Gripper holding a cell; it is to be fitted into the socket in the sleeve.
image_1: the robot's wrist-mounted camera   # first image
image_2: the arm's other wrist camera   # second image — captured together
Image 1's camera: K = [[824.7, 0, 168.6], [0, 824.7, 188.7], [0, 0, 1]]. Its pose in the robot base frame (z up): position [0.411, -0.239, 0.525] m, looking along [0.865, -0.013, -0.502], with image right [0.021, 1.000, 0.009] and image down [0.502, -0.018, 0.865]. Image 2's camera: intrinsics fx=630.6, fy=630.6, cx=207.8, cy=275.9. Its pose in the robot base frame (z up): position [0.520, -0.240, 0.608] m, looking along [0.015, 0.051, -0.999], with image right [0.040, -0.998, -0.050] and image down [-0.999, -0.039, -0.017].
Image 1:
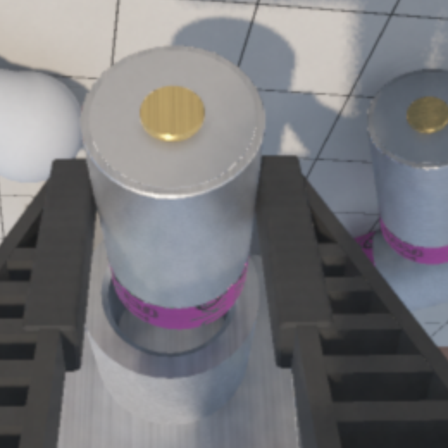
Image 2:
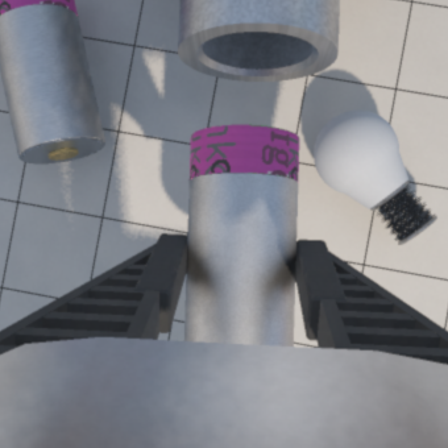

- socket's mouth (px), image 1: (169, 290)
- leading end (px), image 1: (179, 266)
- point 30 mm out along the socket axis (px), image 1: (166, 226)
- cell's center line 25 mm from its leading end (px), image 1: (176, 202)
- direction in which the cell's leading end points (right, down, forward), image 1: [0.03, 0.50, 0.86]
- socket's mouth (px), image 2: (257, 56)
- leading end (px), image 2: (245, 137)
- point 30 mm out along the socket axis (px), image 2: (252, 177)
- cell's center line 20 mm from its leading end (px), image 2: (242, 221)
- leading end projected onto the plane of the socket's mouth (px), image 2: (248, 49)
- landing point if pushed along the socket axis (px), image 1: (180, 307)
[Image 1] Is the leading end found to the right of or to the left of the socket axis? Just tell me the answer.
right
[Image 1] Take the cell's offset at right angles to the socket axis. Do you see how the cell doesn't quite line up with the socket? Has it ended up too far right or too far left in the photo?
It's ended up too far right.
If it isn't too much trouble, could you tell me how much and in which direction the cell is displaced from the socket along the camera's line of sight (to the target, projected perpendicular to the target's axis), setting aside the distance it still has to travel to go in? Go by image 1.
4 mm toward the camera
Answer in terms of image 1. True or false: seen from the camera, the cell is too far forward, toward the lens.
True
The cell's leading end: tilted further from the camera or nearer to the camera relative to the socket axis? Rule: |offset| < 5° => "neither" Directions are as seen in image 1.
neither
